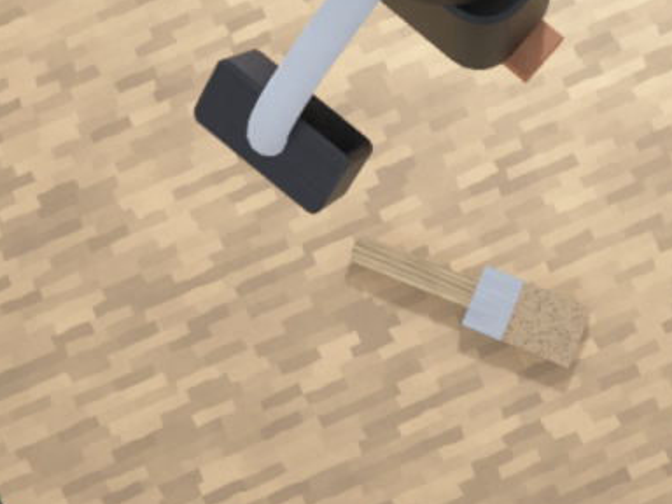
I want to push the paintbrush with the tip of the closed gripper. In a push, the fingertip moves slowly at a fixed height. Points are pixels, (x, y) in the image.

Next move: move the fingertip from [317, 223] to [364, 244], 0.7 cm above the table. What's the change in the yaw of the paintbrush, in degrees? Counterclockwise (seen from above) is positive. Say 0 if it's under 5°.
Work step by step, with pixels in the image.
In the image, it goes mostly right.
The center of mass is at [482, 298].
The push's line passes through the center of mass.
Pushing right, through the center of mass, slides it with almost no turn.
Answer: 0
